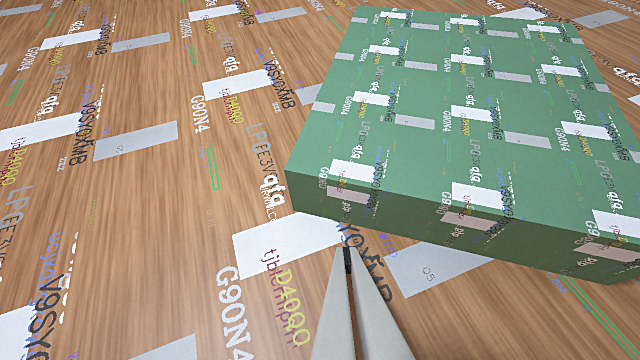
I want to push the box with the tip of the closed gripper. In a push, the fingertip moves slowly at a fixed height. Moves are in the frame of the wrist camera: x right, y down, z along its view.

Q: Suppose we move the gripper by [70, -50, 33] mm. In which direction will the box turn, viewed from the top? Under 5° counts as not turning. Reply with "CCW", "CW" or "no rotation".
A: CCW
